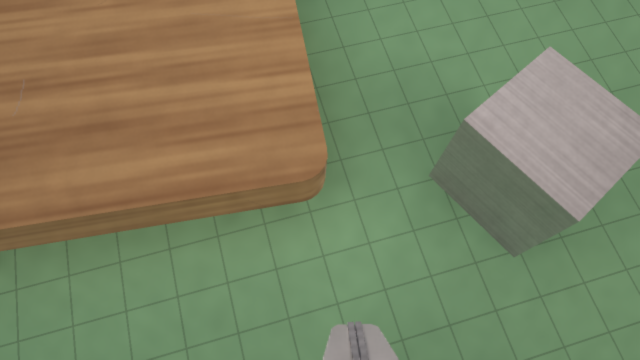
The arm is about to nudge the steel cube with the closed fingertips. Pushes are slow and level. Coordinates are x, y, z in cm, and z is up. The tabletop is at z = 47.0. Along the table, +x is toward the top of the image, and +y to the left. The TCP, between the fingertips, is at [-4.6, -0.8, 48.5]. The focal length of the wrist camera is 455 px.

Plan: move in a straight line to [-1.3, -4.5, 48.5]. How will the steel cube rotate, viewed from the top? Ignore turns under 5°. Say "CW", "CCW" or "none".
none
